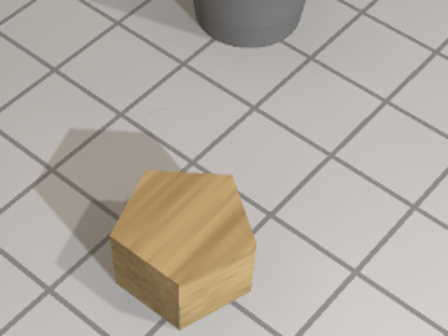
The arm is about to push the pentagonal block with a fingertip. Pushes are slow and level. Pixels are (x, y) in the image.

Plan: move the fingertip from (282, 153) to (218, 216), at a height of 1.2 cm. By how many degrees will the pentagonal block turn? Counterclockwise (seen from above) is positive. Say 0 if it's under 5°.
0
